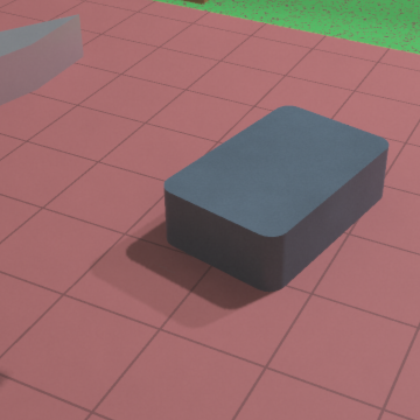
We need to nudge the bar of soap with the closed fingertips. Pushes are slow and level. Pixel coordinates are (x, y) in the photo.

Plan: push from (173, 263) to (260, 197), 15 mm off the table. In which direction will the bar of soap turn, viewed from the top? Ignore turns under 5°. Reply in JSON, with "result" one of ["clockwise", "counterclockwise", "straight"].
{"result": "straight"}
